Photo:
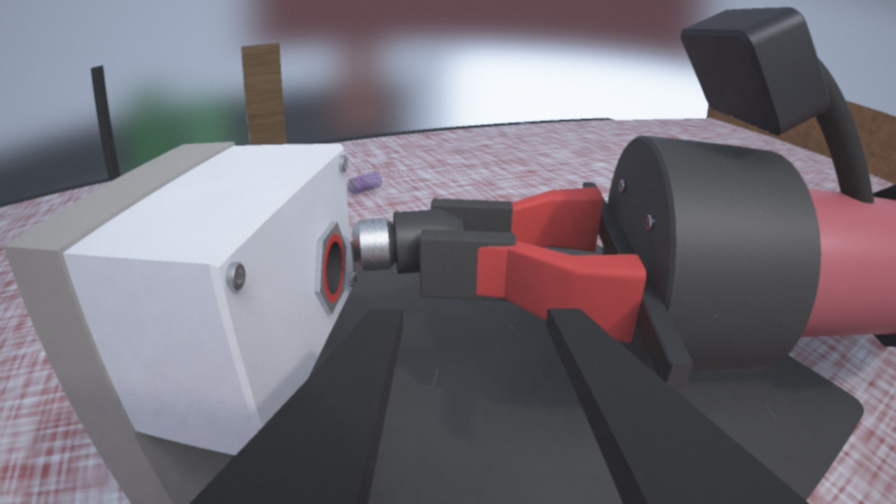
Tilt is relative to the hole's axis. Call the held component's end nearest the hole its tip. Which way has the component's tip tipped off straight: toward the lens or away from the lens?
Toward the lens, by 12.9°.

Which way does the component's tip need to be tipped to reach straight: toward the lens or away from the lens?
Away from the lens, by 12.9°.

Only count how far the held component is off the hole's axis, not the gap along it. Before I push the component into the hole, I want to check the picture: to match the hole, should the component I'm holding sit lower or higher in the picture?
lower

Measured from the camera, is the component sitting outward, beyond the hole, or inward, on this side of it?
Outward

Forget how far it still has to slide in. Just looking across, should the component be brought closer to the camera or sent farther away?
closer

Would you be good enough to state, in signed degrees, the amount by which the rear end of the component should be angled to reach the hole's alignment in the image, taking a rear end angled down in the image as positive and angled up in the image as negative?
+6.9°

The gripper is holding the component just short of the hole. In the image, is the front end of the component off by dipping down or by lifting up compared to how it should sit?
down

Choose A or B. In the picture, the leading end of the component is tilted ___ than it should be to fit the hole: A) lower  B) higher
A
